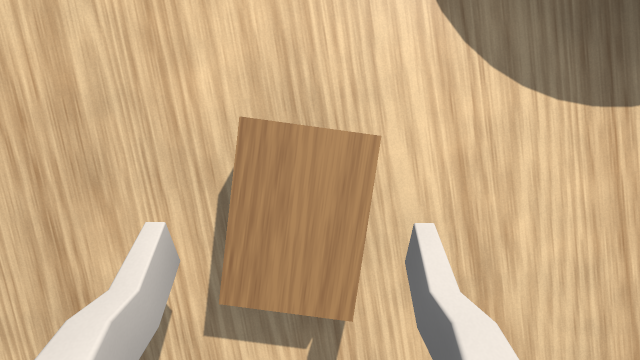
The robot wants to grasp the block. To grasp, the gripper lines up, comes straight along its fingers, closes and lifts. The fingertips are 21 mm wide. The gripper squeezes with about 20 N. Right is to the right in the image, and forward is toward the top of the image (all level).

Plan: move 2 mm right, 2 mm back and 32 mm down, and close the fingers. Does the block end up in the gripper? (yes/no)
yes
